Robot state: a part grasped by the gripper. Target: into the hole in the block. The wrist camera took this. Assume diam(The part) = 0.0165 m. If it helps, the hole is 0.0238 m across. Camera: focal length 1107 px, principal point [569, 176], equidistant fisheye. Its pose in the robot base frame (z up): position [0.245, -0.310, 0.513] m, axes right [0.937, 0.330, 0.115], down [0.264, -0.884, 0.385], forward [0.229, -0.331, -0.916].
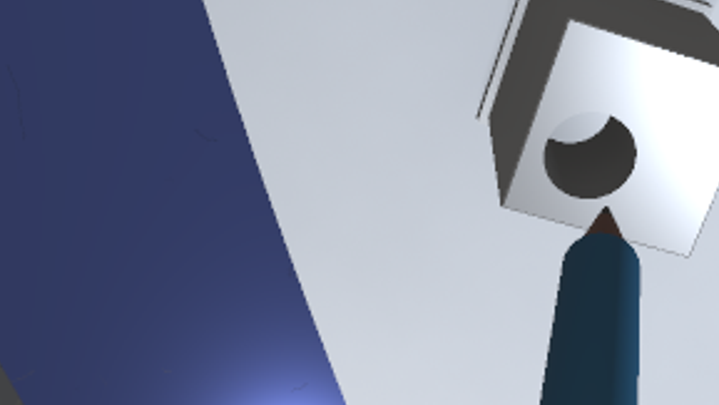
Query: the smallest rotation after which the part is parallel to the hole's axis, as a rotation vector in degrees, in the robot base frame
[-2, 10, 0]
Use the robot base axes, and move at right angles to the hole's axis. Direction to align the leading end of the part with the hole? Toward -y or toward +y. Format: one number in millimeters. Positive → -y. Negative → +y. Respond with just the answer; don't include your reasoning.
-4.3
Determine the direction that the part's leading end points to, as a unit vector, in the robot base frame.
[0.18, 0.03, -0.98]
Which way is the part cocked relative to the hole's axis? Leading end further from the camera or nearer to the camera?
further
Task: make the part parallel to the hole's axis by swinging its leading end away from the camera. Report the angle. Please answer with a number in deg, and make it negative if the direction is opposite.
-5
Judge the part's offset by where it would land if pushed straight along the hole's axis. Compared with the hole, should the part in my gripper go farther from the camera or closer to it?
It should go closer to the camera.
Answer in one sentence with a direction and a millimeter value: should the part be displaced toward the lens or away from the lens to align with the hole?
It should be displaced 4.9 mm toward the lens.
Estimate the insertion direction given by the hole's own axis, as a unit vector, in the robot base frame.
[0.00, 0.00, -1.00]
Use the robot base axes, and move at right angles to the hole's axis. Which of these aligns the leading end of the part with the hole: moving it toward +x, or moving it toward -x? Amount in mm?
2.5 mm -x
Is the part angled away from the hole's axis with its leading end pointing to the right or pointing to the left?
right
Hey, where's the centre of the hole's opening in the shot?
[590, 156]
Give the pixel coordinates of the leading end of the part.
[606, 209]
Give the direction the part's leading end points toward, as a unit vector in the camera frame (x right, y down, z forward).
[0.06, -0.36, 0.93]
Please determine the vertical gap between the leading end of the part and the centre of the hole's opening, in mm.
22.1
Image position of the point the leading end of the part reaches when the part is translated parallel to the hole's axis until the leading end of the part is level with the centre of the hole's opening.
[593, 173]
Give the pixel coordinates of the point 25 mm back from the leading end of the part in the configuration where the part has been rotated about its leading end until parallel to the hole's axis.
[623, 257]
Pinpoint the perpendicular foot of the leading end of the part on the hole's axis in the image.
[602, 190]
